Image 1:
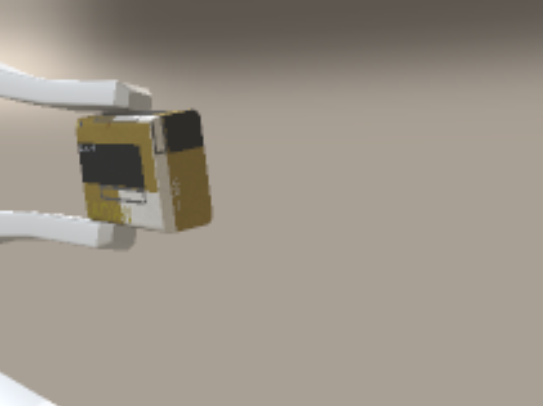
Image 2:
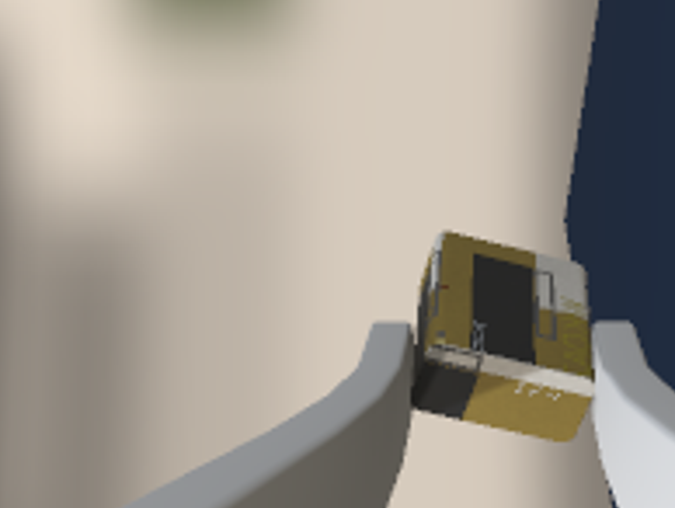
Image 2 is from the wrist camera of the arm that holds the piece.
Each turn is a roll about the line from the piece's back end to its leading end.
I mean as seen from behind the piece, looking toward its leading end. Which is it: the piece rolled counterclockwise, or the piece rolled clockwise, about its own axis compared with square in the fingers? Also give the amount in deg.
Clockwise, 17°

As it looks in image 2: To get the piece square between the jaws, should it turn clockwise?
No

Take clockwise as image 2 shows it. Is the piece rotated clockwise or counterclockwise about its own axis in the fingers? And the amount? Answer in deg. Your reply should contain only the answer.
Clockwise, 17°
